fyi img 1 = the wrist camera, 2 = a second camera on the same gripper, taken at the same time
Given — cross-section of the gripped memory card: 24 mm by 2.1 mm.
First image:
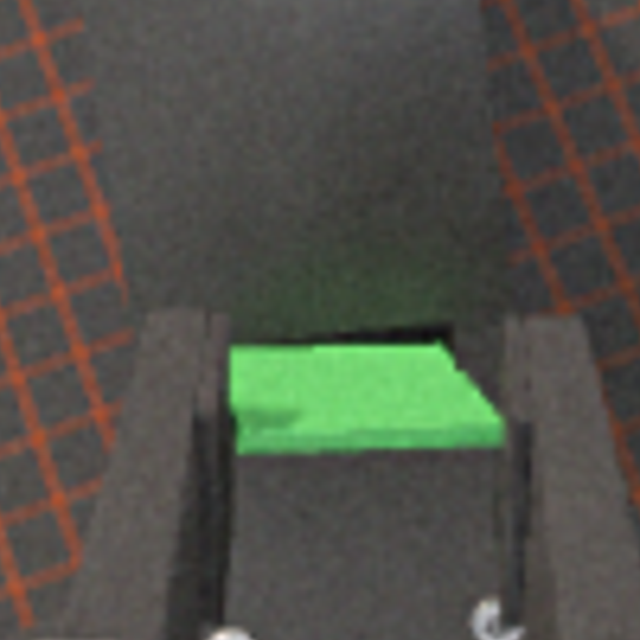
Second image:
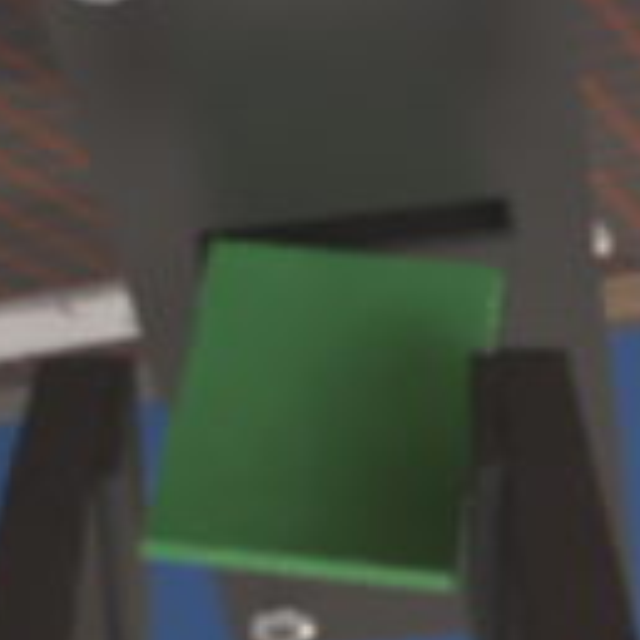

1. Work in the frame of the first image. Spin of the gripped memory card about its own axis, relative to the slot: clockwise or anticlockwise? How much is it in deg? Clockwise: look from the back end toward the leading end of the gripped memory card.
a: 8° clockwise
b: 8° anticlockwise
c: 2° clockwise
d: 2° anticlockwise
a
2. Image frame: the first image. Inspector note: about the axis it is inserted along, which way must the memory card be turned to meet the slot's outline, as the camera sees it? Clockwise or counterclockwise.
counterclockwise
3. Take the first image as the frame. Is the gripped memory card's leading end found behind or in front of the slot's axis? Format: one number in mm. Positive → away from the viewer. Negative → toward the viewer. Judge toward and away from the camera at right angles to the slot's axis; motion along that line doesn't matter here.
-0.9
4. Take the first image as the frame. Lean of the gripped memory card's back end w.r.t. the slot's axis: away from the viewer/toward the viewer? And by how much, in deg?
3° toward
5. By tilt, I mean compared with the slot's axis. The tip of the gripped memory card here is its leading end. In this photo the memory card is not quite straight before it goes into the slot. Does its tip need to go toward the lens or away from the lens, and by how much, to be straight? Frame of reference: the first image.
Toward the lens, 3°
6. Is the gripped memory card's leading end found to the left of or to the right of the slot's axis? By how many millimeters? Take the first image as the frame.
0.2 mm left
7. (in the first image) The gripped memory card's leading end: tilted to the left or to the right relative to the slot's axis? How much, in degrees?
9° left
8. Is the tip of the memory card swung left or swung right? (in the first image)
It's swung left.
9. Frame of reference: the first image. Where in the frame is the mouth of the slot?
[327, 359]
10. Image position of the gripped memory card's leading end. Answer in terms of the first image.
[326, 356]
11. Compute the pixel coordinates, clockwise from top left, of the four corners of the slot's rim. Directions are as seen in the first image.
[204, 355], [447, 326], [451, 362], [209, 391]
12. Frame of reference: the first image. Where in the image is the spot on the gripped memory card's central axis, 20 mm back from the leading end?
[354, 404]
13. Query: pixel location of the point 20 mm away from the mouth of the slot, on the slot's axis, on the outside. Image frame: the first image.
[323, 414]
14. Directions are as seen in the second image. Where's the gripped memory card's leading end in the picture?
[355, 261]
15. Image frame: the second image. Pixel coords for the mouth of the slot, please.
[353, 236]
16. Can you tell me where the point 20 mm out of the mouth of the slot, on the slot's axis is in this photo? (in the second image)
[356, 414]
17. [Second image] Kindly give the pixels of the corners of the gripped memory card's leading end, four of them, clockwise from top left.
[213, 239], [499, 266], [498, 283], [214, 256]
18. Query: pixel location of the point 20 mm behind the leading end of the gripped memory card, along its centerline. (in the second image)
[319, 445]
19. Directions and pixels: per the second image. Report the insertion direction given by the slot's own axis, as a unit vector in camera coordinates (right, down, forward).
[-0.01, -0.73, 0.68]
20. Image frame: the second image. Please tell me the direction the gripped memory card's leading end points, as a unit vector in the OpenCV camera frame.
[0.15, -0.75, 0.65]
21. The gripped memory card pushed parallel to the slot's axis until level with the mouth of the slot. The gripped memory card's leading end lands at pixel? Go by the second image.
[355, 244]
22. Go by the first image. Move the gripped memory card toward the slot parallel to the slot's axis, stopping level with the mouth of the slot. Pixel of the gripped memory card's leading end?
[326, 351]
